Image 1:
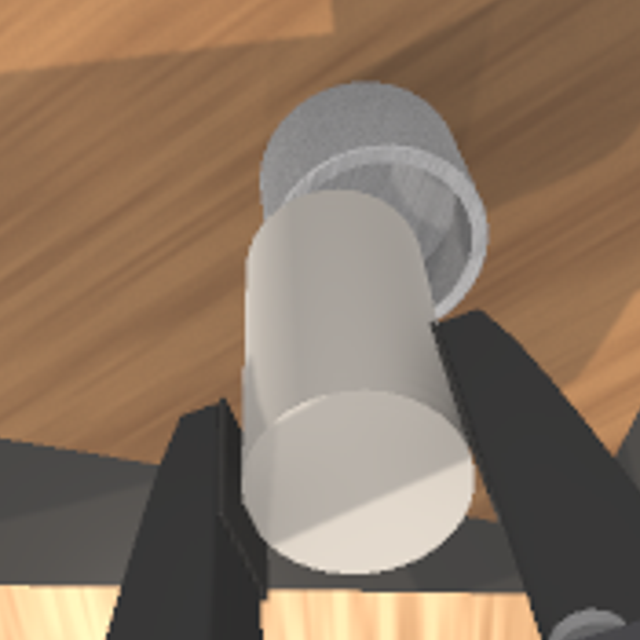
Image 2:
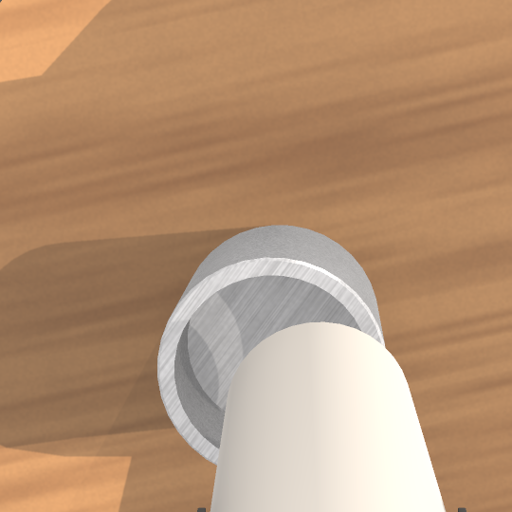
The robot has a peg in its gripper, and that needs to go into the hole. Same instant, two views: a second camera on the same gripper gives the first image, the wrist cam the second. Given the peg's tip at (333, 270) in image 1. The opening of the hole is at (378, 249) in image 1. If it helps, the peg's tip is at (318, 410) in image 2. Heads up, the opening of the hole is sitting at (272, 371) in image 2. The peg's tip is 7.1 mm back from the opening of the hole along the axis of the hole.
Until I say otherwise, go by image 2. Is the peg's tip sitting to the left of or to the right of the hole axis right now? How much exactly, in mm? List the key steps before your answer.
Tip at (318, 410), hole at (272, 371)
Gap along the axis ≈ 7.1 mm
Pushed straight in, it lands at (319, 392)
Its miss has a component of 48.7 px to the right
Scale that way ≈ 6.84 px/mm
Offset = 48.7 / 6.84 = 7.1 mm
=> right, 7.1 mm
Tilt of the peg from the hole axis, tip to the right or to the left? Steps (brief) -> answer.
Tip at (318, 410)
20 mm back along its center line: (323, 479)
If it were straight, that would be at (317, 471)
The difference has a component of 6.7 px to the right
At about 8.32 px/mm, that's 6.7 / 8.32 = 0.8 mm
Its rear end leans asin(0.8 / 20) = 2° that way, so its tip points to the left
=> left
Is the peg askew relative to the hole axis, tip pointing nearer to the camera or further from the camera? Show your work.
Tip at (318, 410)
20 mm back along its center line: (323, 479)
If it were straight, that would be at (317, 471)
The difference has a component of 7.0 px further from the camera
At about 7.93 px/mm, that's 7.0 / 7.93 = 0.9 mm
Its rear end leans asin(0.9 / 20) = 3° that way, so its tip points nearer to the camera
=> nearer
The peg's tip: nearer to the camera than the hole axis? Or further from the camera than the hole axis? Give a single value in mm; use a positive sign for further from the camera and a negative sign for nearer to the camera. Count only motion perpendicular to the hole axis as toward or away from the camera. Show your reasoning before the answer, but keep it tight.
Image 2: tip at (318, 410), hole at (272, 371)
Image 1: tip at (333, 270), hole at (378, 249)
Let g be the gap along the axis, d the offset away from image 2's camera, and s the offset to the right in image 2
s ≈ 7.1 mm
In image 2 it looks 4.4 mm out along the axis: 0.33 g + 0.94 d - 0.07 s = 4.4
In image 1 it looks 1.2 mm out along the axis: 0.49 g - 0.87 d = 1.2
Solving: g = 7.2 mm, d = 2.7 mm
=> 2.7
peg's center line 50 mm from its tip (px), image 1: (356, 476)
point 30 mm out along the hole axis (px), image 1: (408, 357)
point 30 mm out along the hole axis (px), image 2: (258, 455)
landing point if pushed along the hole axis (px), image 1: (329, 247)
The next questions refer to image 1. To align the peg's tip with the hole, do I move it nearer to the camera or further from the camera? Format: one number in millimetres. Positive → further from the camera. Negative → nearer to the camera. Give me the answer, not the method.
2.4
